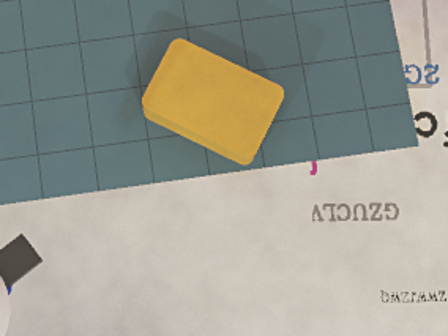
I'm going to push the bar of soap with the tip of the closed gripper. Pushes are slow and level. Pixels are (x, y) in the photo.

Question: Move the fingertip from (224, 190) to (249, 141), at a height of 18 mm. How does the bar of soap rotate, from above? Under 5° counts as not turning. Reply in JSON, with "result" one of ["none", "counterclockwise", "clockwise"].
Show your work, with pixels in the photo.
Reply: In the photo, it goes mostly up.
The center of mass is at (212, 102).
The push's line passes right of the center of mass.
Pushing up, right of the center of mass, turns it counterclockwise.
Answer: {"result": "counterclockwise"}
